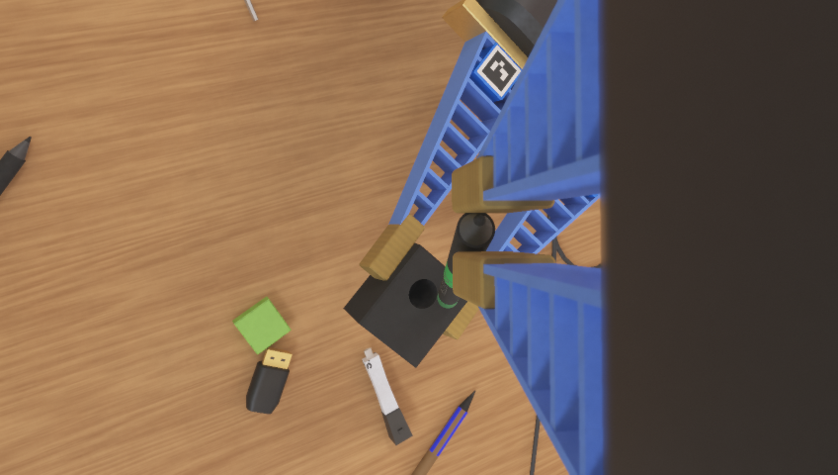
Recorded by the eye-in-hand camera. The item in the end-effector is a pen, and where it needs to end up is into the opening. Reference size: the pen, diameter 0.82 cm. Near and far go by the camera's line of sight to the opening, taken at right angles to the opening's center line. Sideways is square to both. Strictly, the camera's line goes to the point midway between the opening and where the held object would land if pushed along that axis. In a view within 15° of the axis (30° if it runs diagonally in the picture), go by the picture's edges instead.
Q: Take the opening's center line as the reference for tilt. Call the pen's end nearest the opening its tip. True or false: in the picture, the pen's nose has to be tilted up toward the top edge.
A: True

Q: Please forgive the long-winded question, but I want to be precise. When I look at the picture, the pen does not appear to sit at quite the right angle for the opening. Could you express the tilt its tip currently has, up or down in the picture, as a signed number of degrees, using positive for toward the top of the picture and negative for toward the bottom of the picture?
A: -7°

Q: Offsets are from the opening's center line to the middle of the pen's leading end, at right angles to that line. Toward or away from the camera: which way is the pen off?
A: Away from the camera

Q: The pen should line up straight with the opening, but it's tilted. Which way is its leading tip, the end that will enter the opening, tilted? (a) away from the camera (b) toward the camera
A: a

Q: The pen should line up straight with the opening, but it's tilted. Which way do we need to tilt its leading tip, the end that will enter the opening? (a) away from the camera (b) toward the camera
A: b
